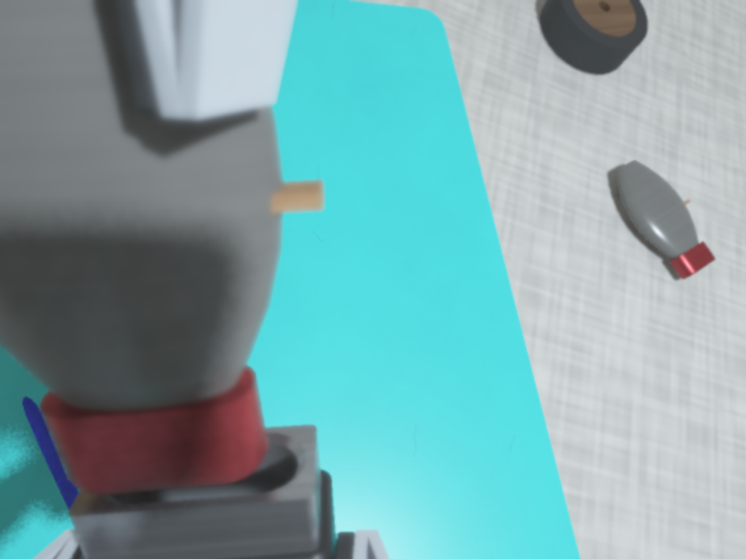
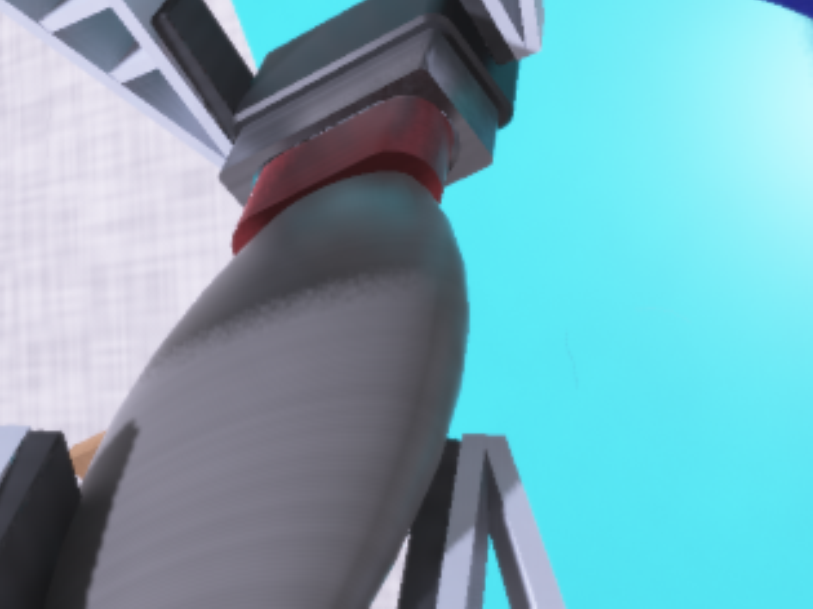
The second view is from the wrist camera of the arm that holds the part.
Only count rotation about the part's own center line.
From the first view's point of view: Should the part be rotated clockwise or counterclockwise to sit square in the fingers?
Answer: Clockwise
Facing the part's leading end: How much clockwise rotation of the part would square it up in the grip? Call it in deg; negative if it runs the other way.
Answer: -30.0
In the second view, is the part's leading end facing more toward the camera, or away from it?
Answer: Away
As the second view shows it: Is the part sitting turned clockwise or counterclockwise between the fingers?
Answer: Counterclockwise
